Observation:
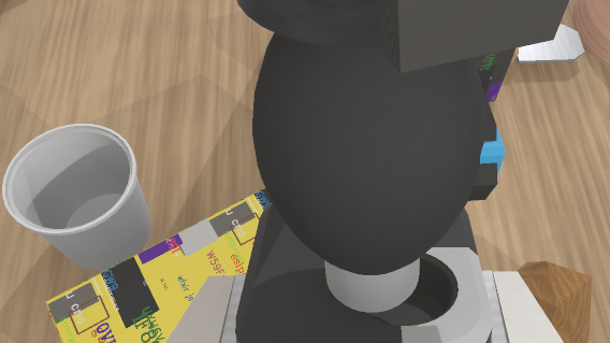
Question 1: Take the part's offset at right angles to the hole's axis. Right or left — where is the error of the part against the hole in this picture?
Left
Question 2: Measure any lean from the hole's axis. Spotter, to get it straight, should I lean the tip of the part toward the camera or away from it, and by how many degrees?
Toward the camera, 11°
